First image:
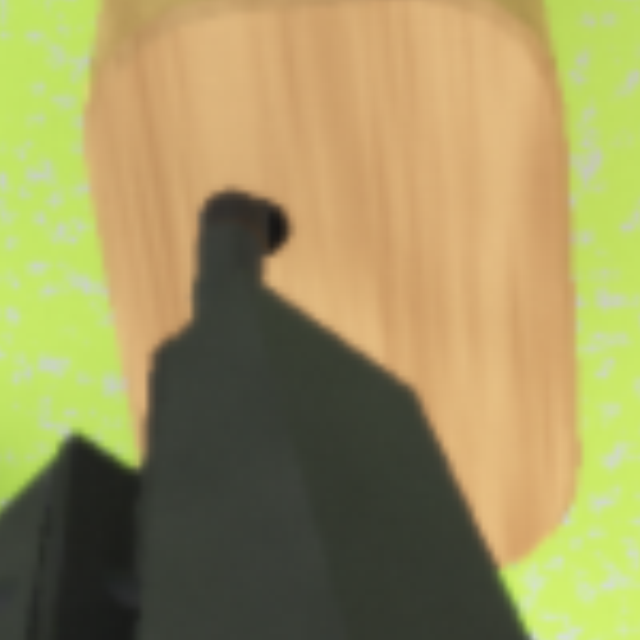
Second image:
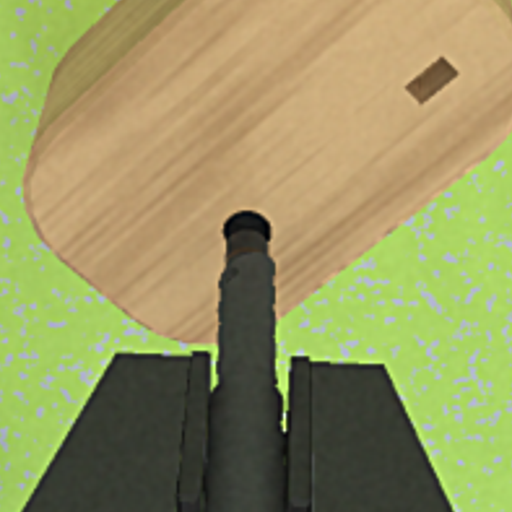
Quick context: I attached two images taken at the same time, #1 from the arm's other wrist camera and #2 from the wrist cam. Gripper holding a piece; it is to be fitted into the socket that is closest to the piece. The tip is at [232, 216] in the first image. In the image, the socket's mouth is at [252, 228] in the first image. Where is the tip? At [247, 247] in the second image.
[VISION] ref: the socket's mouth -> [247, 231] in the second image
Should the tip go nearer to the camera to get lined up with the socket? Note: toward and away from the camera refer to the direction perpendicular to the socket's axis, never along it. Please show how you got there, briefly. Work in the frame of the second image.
The second image: tip at [247, 247], socket at [247, 231]
The first image: tip at [232, 216], socket at [252, 228]
Let g be the gap along the axis, d the offset away from the second image's camera, and s the offset to the right in the second image
s ≈ 0.1 mm
In the second image it looks 1.7 mm out along the axis: 0.52 g + 0.86 d = 1.7
In the first image it looks -0.9 mm out along the axis: 0.54 g - 0.54 d + 0.65 s = -0.9
Solving: g = 0.1 mm, d = 1.9 mm
Answer: yes
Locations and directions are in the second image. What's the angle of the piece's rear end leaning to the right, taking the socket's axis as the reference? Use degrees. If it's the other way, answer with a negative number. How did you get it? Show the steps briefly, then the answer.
Tip at [247, 247]
30 mm back along its center line: [245, 412]
If it were straight, that would be at [238, 411]
The difference has a component of 7.3 px to the right
At about 10.37 px/mm, that's 7.3 / 10.37 = 0.7 mm
Its rear end leans asin(0.7 / 30) = 1° that way, so its tip points to the left
Answer: 1
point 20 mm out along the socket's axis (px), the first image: [249, 391]
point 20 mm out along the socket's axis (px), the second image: [241, 334]
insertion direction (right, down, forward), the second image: [-0.02, -0.61, 0.79]
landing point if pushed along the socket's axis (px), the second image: [247, 246]
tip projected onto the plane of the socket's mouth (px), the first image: [232, 214]
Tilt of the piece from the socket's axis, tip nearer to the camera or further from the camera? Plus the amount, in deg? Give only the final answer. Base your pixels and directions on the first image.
nearer, 1 deg
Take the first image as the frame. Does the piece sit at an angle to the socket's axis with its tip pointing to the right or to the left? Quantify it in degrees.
right, 1 deg
